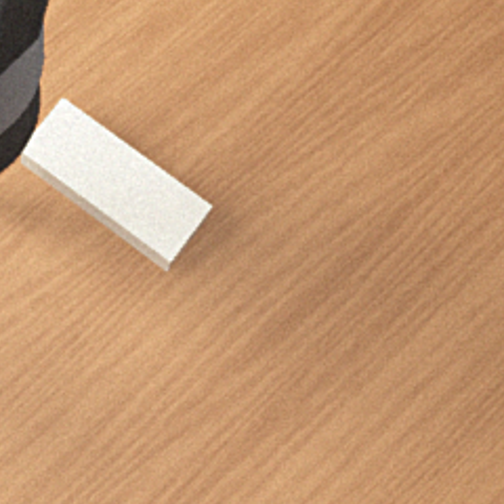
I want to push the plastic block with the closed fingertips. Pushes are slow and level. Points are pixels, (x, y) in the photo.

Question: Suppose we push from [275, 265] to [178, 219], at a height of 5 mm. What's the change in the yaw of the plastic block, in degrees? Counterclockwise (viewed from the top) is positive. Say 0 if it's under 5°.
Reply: 0
